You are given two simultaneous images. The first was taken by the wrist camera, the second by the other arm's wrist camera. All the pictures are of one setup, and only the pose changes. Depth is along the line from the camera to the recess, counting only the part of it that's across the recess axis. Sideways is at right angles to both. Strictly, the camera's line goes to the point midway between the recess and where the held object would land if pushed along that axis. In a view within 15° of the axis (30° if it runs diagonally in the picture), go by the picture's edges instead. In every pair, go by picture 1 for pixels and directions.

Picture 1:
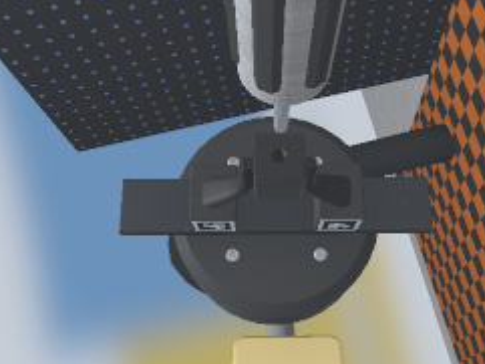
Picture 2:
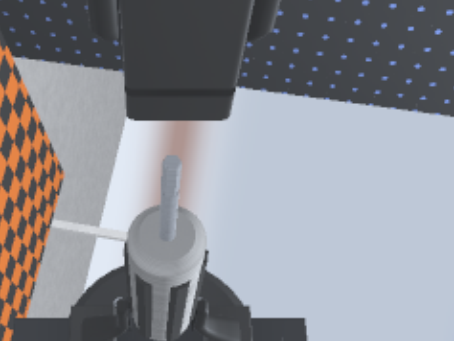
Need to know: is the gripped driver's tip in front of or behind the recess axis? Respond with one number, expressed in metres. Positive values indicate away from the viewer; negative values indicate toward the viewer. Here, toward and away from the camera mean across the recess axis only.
0.0000
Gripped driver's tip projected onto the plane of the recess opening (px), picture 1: (278, 155)
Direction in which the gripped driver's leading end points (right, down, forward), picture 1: [0.00, 0.34, 0.94]

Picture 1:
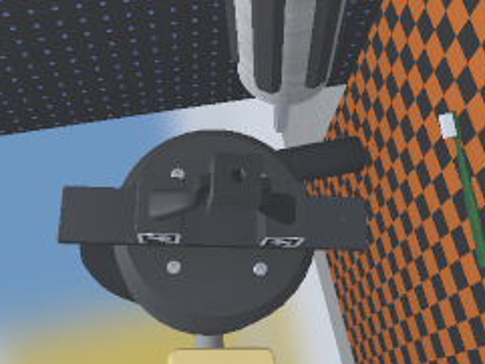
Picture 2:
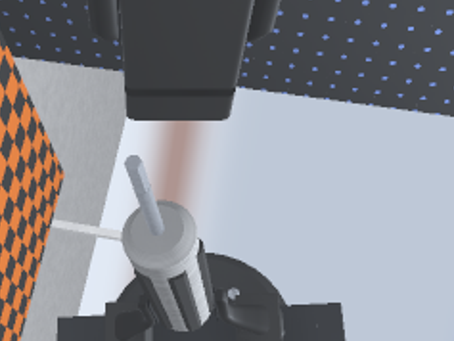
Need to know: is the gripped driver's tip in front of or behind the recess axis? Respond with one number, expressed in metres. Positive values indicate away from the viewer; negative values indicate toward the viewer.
0.0072
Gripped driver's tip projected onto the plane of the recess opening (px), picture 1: (262, 162)
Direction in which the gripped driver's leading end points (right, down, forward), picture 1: [0.00, 0.34, 0.94]

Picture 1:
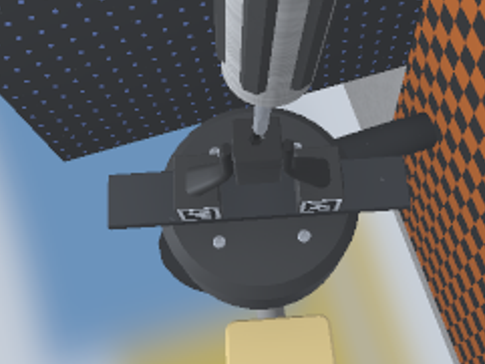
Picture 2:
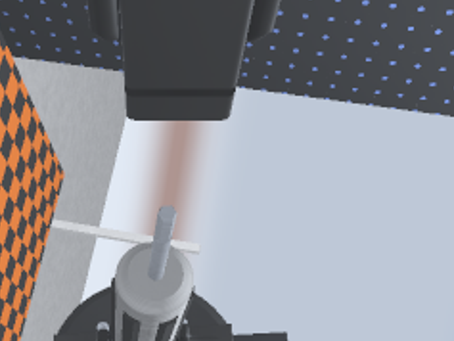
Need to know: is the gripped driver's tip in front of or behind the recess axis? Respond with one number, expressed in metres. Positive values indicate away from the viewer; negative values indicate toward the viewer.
-0.0081
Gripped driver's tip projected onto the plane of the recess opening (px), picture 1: (260, 163)
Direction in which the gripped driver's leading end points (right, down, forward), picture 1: [-0.06, 0.35, 0.93]

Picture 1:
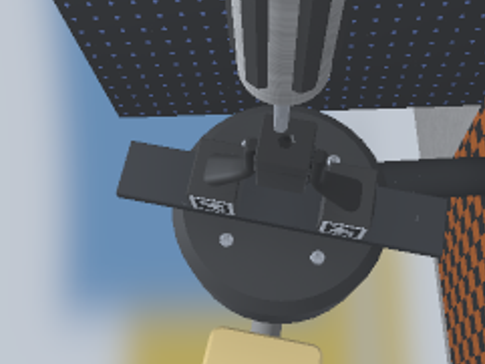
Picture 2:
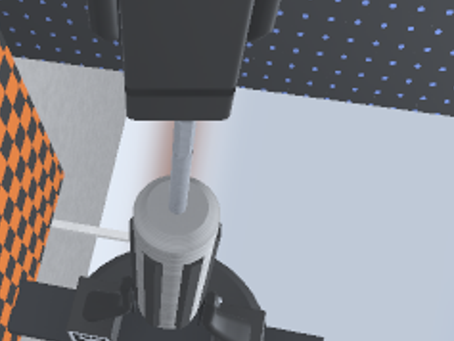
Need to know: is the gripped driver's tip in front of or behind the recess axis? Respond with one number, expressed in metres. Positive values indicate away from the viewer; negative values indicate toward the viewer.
0.0005
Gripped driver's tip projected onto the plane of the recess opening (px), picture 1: (279, 139)
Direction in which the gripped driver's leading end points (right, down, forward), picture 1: [0.00, 0.34, 0.94]

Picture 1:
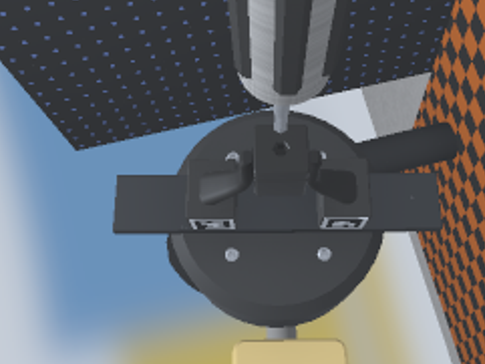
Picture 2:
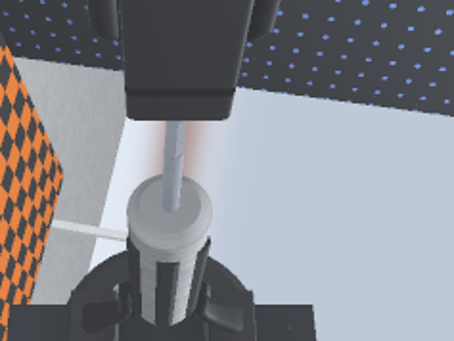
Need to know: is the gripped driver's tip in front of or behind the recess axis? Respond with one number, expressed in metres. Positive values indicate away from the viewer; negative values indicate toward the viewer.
0.0019
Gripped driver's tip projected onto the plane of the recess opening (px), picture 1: (279, 142)
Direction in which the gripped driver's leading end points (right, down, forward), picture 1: [0.00, 0.34, 0.94]
